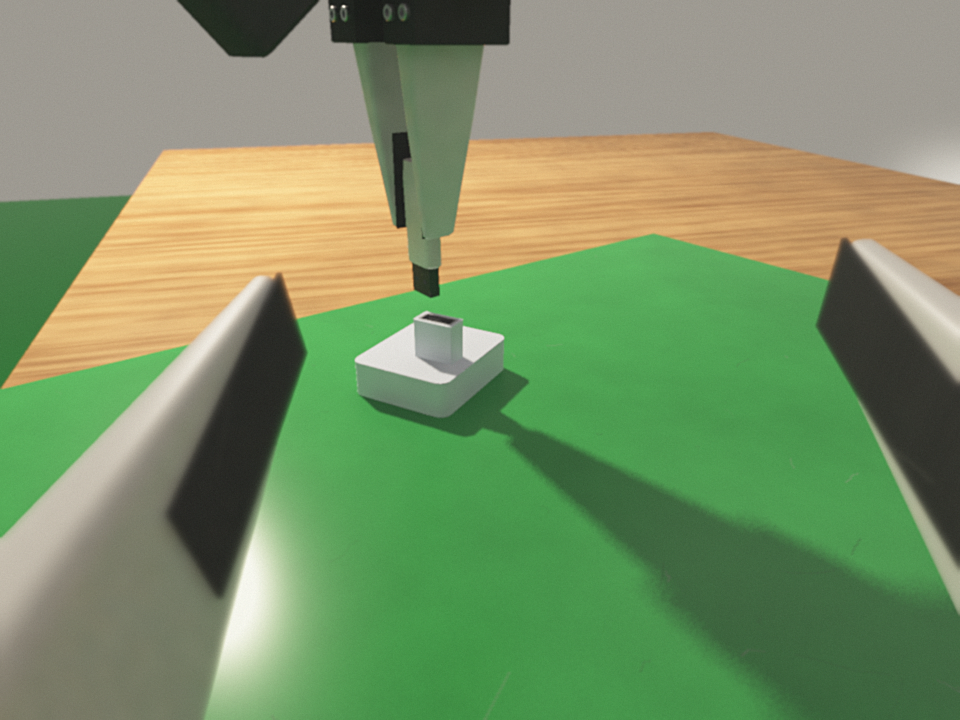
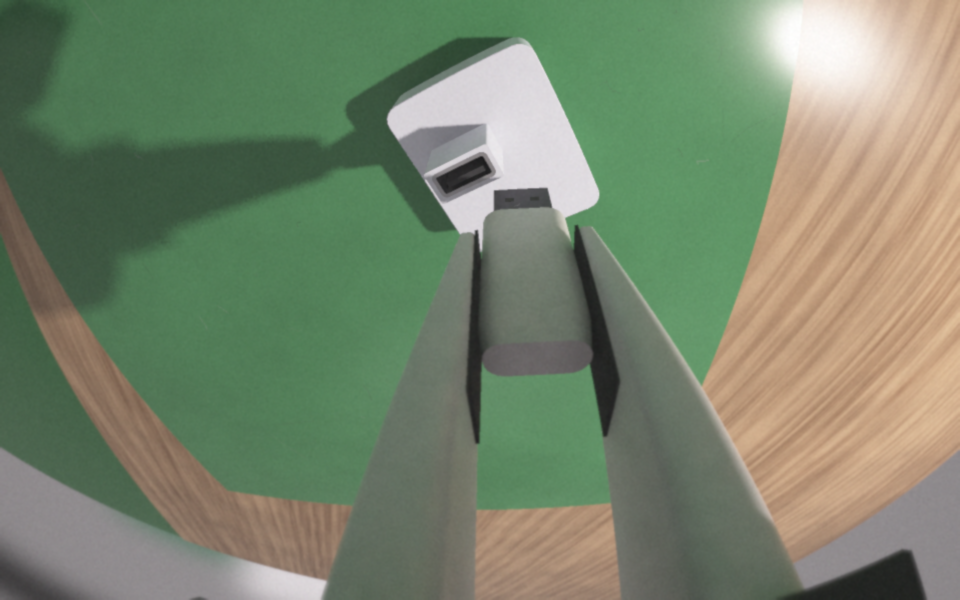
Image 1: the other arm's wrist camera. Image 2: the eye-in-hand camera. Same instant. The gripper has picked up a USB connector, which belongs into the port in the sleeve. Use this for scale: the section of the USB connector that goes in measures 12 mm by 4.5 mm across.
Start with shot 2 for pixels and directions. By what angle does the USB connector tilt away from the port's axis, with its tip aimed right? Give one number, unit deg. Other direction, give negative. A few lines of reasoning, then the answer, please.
Tip at (521, 197)
30 mm back along its center line: (529, 275)
If it were straight, that would be at (530, 280)
The difference has a component of 1.3 px left
At about 5.97 px/mm, that's 1.3 / 5.97 = 0.2 mm
Its tail end leans asin(0.2 / 30) = 0° that way
Answer: 0
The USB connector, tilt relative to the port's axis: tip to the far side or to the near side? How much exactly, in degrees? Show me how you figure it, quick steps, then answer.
Tip at (521, 197)
30 mm back along its center line: (529, 275)
If it were straight, that would be at (530, 280)
The difference has a component of 4.7 px to the near side
At about 4.76 px/mm, that's 4.7 / 4.76 = 1.0 mm
Its tail end leans asin(1.0 / 30) = 2° that way, so its tip points to the far side
Answer: far side, 2°
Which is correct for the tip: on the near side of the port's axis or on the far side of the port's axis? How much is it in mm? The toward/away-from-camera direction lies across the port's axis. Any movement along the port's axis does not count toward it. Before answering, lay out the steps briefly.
Shot 2: tip at (521, 197), port at (463, 175)
Shot 1: tip at (426, 292), port at (438, 319)
Let g be the gap along the axis, d the offset away from shot 2's camera, and s the offset to the right in shot 2
s ≈ 12.9 mm
In shot 2 it looks 3.2 mm out along the axis: 0.42 g + 0.9 d - 0.13 s = 3.2
In shot 1 it looks 10.1 mm out along the axis: 0.93 g + 0.19 d + 0.32 s = 10.1
Solving: g = 5.9 mm, d = 2.7 mm
Answer: far side, 2.7 mm
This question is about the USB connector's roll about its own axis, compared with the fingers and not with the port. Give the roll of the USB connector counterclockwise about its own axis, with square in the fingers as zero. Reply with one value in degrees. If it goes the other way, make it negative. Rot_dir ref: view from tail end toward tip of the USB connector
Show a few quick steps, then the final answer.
Across its tip, its midline runs from (494, 198) to (548, 196)
Square in the fingers, that would run from (494, 198) to (548, 196)
So it's rolled about 0°
Answer: 0
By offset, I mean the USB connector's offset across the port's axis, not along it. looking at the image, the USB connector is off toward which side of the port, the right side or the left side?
the right side
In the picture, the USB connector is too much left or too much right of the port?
Too much right
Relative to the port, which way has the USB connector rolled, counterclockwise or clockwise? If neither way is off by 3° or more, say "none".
clockwise
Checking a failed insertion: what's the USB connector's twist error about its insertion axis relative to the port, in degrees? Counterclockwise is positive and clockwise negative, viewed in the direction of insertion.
-23°
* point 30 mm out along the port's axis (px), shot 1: (436, 240)
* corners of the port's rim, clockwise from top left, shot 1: (420, 318), (427, 314), (456, 320), (449, 324)
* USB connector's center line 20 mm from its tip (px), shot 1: (423, 242)
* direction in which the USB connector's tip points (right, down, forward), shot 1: [0.01, 0.89, 0.46]
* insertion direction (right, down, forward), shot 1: [-0.01, 0.90, 0.44]
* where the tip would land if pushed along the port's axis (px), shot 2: (519, 185)
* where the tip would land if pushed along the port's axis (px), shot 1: (427, 307)
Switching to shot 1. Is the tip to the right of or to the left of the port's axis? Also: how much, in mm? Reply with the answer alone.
left, 4.1 mm
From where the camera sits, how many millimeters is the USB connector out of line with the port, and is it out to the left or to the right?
4.1 mm, to the left
